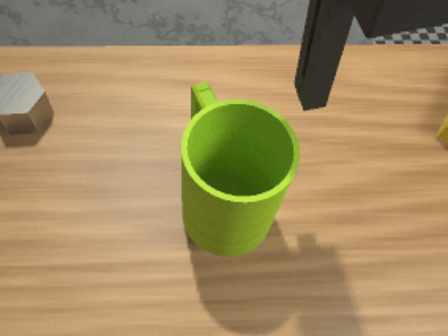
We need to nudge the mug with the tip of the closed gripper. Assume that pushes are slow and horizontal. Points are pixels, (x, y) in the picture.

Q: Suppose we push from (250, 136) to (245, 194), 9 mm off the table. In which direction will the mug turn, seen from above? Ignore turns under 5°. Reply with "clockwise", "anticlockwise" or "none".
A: clockwise
